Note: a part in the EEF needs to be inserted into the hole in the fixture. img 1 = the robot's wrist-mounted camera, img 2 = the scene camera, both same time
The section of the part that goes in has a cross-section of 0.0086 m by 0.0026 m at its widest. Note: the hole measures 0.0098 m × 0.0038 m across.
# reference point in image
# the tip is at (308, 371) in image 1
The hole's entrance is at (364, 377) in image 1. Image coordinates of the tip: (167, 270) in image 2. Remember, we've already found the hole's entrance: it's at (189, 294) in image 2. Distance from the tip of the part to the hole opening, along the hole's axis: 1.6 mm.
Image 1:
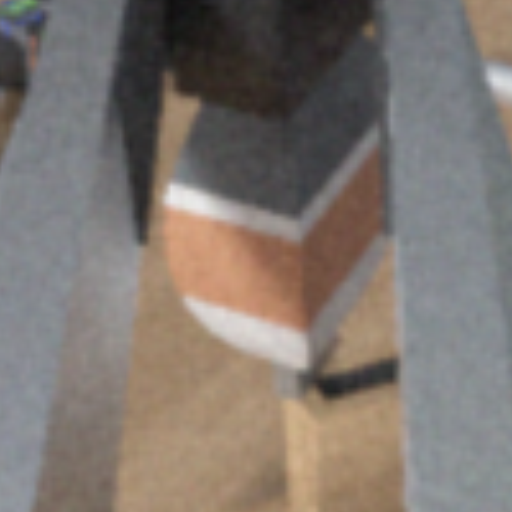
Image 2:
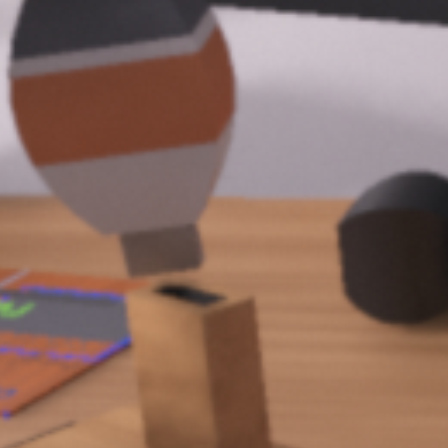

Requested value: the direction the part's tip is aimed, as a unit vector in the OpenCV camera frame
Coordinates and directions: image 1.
[0.00, 0.78, 0.62]
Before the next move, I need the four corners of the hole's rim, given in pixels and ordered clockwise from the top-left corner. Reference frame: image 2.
(148, 291), (174, 282), (231, 297), (204, 306)
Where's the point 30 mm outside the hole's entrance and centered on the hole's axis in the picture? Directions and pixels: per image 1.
(360, 103)
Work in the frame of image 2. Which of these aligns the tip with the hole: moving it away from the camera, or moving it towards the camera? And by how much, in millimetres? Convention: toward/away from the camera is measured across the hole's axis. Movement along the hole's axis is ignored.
4.9 mm towards
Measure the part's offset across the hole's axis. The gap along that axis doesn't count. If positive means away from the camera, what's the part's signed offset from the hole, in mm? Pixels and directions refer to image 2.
+4.9 mm
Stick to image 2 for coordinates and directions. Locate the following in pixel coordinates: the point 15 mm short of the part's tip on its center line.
(137, 144)
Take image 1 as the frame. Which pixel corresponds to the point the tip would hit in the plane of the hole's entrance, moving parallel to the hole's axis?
(308, 384)
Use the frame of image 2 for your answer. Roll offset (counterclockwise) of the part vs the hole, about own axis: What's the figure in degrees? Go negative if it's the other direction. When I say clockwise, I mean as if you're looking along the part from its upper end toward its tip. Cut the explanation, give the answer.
39
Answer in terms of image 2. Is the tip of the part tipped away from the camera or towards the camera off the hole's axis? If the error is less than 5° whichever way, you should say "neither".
neither
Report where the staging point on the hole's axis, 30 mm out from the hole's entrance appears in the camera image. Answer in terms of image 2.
(157, 32)
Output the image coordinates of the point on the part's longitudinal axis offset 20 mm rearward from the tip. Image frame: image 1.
(296, 206)
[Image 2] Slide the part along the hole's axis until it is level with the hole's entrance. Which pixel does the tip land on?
(169, 283)
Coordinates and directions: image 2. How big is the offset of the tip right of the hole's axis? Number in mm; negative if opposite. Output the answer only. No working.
-2.1
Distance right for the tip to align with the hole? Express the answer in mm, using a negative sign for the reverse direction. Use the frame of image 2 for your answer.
2.1
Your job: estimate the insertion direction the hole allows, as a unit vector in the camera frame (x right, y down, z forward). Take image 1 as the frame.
[-0.02, 0.84, 0.54]
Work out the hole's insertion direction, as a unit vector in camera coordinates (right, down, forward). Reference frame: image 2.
[0.05, 0.93, 0.37]
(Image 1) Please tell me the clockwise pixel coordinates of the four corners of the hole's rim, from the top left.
(309, 380), (402, 353), (419, 374), (325, 403)
